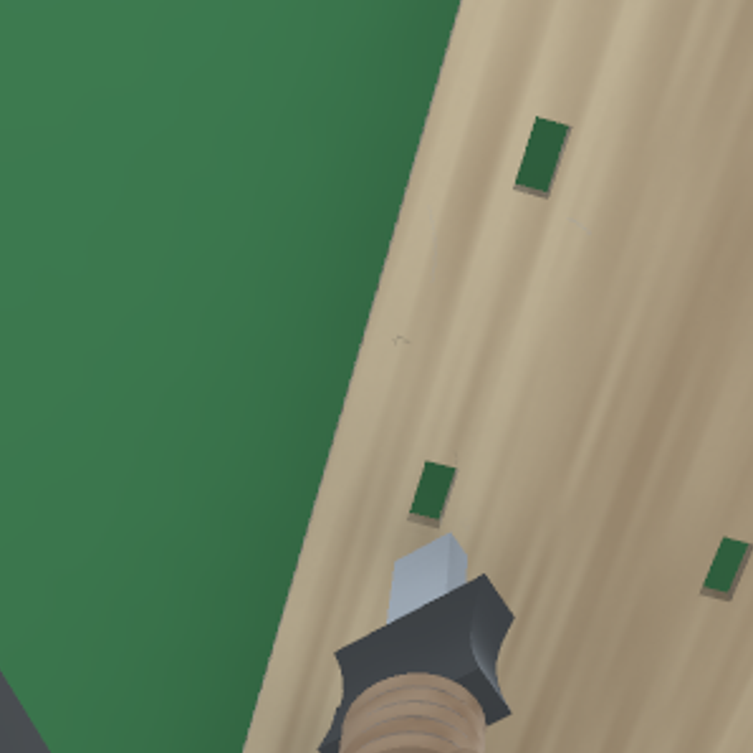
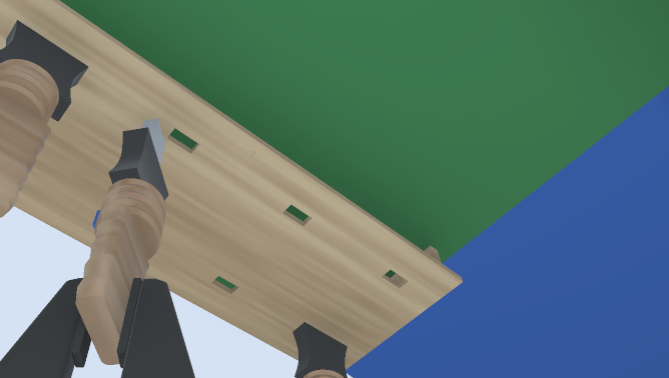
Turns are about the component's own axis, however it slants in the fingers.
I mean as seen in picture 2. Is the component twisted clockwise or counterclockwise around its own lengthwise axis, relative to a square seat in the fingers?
Counterclockwise
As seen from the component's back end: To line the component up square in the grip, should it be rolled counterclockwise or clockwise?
Clockwise
